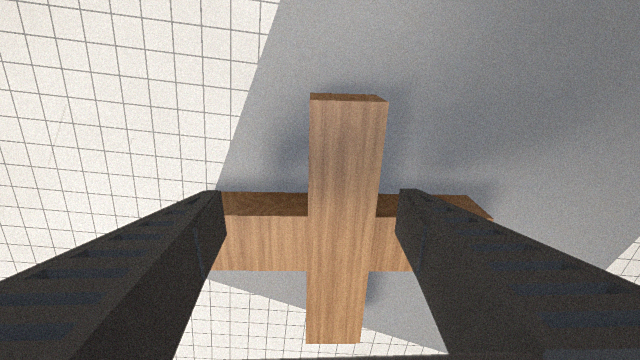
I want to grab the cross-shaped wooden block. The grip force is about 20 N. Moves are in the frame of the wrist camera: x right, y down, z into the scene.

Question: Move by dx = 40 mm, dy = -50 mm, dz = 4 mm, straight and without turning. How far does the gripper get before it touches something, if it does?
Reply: About 48 mm

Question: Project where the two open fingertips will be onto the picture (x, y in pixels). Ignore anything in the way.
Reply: (337, 76) and (501, 76)

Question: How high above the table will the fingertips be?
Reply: 9 mm

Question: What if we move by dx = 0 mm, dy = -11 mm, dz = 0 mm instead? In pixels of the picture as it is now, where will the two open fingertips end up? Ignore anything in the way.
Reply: (224, 182) and (396, 181)
